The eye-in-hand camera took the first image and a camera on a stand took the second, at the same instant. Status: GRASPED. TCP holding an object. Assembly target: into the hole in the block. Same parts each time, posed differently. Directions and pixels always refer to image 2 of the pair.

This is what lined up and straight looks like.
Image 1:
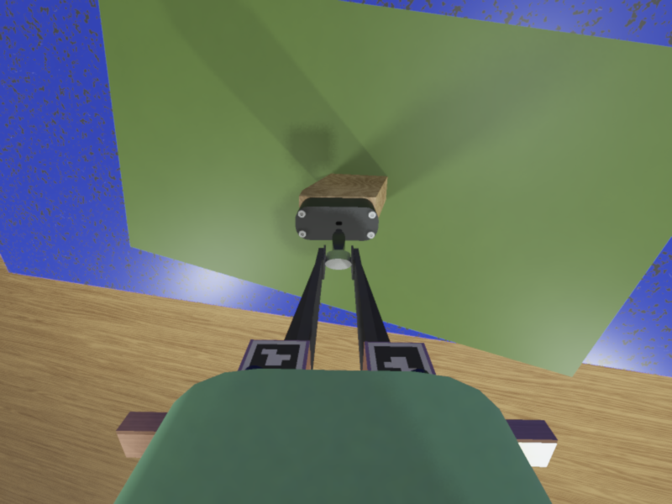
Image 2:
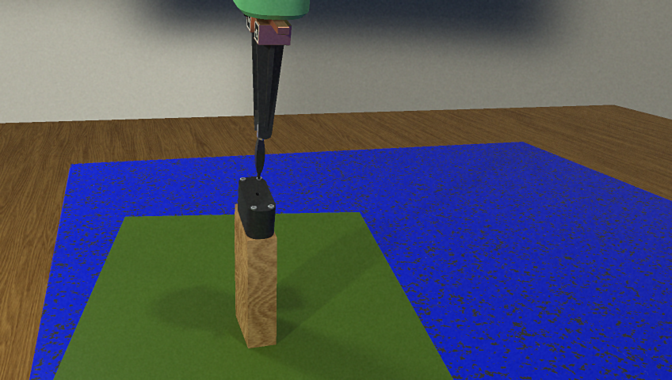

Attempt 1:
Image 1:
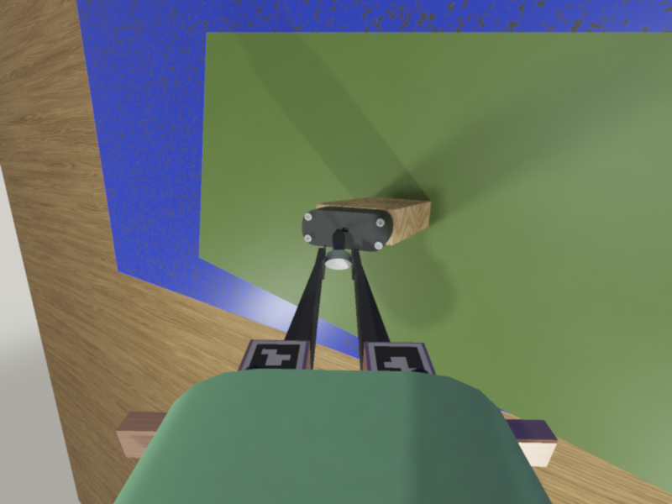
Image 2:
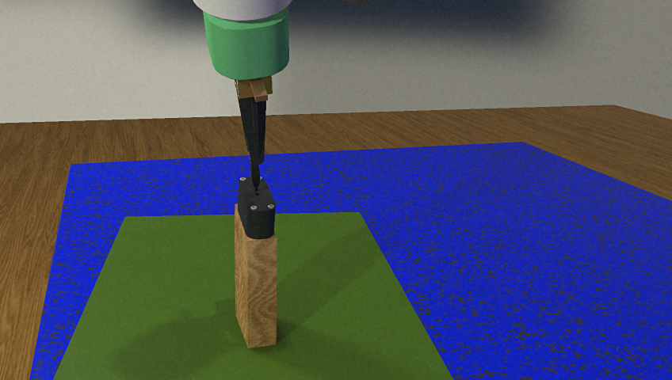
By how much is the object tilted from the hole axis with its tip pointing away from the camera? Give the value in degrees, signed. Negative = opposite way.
18.5

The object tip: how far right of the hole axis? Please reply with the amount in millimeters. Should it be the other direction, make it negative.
-1.6

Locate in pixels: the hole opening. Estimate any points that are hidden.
(257, 194)

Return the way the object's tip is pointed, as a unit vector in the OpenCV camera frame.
[-0.04, 0.66, 0.75]

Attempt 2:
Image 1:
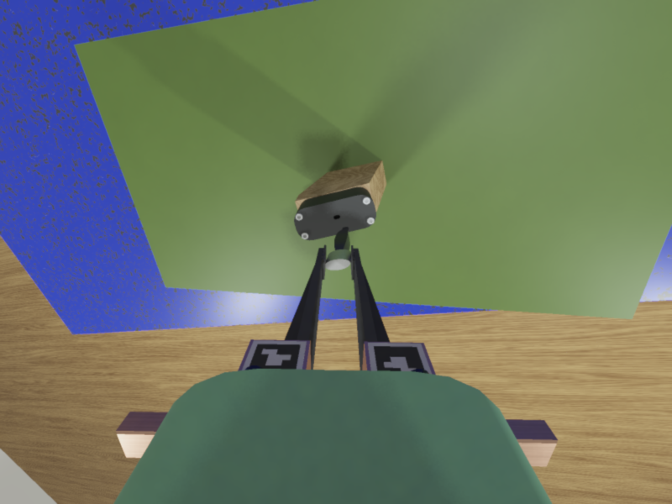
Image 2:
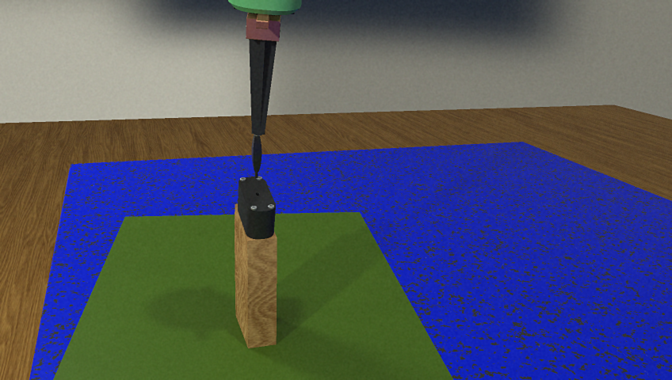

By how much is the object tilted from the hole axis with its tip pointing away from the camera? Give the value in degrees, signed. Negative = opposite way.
-5.5

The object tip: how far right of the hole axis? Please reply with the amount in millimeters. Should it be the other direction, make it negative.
-2.1

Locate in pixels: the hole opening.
(257, 194)

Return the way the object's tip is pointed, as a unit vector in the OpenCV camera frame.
[-0.06, 0.91, 0.42]

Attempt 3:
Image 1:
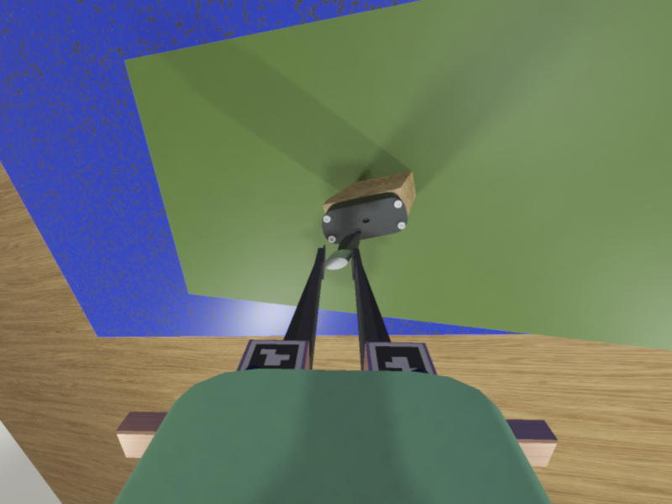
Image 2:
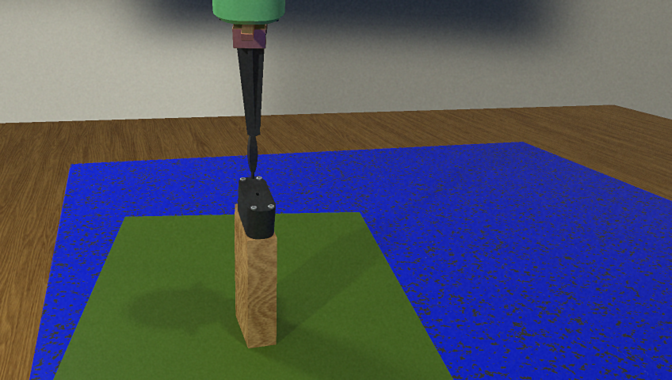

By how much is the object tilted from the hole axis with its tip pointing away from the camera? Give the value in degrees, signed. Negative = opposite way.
-11.7

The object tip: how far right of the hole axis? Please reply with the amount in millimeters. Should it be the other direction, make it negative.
-5.6

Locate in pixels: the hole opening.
(257, 194)

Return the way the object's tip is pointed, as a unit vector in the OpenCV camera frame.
[-0.04, 0.95, 0.32]

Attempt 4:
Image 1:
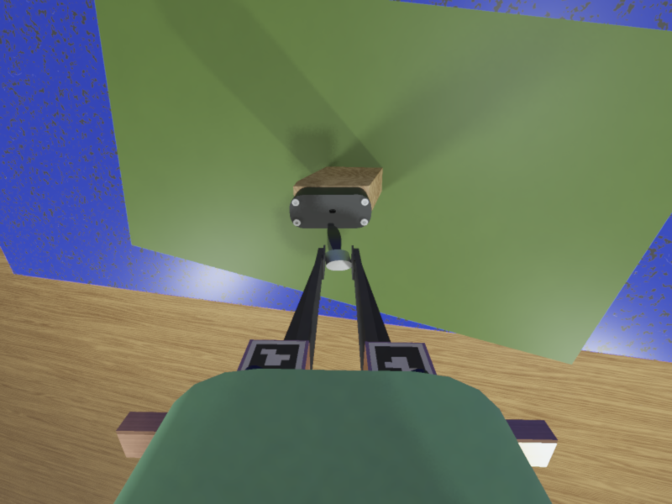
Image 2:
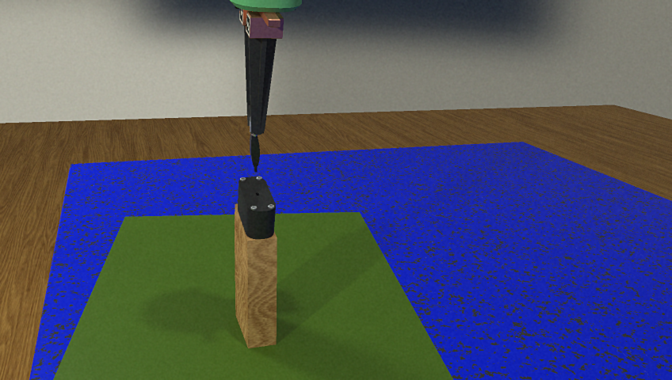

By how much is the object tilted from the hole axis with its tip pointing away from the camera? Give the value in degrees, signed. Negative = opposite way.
7.7

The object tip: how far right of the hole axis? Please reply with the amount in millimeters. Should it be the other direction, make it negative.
-3.1

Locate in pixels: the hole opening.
(257, 194)

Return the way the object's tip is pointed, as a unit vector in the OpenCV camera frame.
[-0.04, 0.79, 0.62]
